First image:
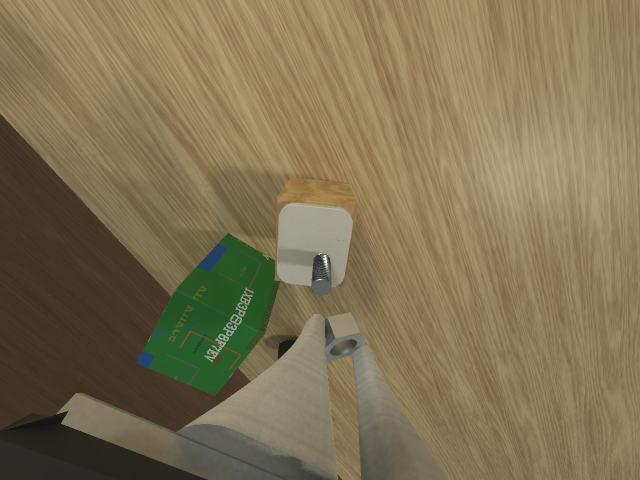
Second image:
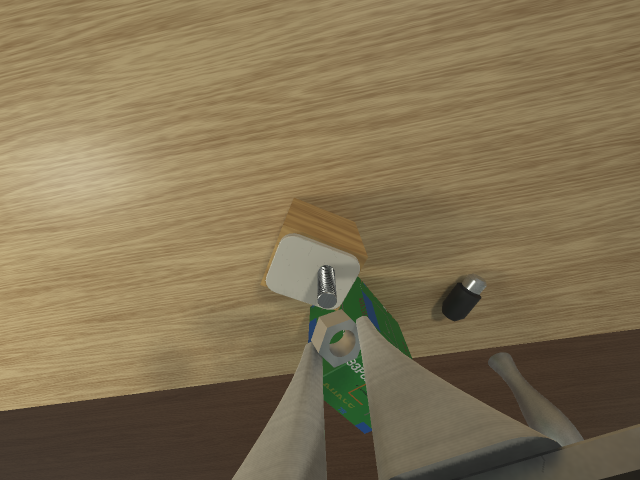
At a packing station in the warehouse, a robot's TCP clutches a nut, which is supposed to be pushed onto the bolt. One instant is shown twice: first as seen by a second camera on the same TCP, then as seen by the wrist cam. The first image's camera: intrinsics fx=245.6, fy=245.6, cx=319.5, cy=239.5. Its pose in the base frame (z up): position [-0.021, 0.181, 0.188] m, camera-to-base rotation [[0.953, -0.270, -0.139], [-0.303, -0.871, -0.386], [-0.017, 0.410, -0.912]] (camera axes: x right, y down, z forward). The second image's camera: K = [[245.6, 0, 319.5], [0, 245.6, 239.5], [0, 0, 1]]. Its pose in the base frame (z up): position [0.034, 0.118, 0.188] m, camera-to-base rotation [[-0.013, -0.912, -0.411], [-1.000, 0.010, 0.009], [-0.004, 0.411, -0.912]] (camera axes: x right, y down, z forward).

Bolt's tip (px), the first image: (321, 287)
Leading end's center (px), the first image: (335, 326)
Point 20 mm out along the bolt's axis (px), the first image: (320, 317)
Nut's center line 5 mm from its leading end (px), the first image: (339, 338)
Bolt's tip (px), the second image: (327, 301)
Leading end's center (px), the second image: (333, 331)
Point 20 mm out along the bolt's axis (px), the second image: (328, 332)
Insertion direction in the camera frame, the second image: [0.00, -0.41, 0.91]
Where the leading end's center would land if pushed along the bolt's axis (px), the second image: (330, 292)
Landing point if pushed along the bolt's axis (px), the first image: (333, 288)
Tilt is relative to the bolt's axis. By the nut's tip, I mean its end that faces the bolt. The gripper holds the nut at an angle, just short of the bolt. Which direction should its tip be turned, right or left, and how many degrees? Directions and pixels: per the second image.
Right, 21 degrees
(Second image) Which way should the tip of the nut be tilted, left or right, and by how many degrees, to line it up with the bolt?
Right, 21 degrees
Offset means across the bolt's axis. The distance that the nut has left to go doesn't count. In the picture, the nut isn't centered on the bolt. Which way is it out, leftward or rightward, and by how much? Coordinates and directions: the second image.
Rightward, 1.9 mm
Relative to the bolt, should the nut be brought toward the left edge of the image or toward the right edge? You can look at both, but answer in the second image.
It should be brought toward the left edge.
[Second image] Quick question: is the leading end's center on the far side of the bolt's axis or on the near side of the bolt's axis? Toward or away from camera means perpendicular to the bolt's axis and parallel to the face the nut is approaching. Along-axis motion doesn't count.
Near side
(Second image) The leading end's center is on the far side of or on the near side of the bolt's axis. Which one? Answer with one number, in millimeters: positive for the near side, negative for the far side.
5.1
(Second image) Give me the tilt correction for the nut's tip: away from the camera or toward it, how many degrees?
Toward the camera, 13°
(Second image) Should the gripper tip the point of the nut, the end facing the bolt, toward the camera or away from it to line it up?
Toward the camera
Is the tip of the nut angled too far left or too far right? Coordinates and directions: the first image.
Too far left
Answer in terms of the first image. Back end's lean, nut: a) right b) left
a
